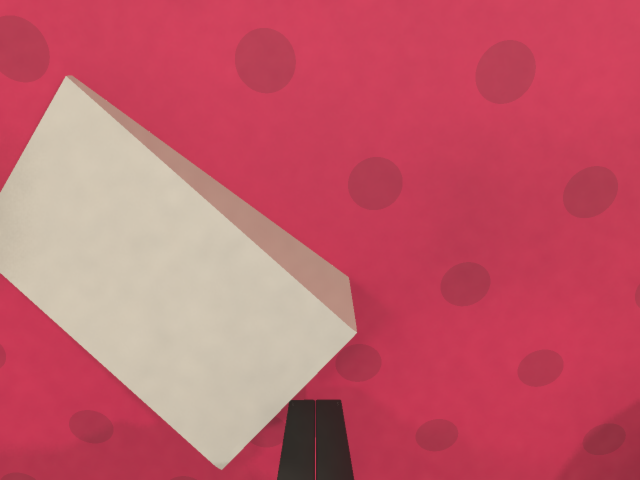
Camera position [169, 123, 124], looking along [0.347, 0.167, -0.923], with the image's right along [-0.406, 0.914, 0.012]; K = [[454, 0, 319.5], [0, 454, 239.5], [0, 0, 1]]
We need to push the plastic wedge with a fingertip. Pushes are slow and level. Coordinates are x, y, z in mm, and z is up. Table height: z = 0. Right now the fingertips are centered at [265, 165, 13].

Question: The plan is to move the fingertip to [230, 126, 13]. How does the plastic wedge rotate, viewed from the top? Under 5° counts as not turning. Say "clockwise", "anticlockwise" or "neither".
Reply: anticlockwise
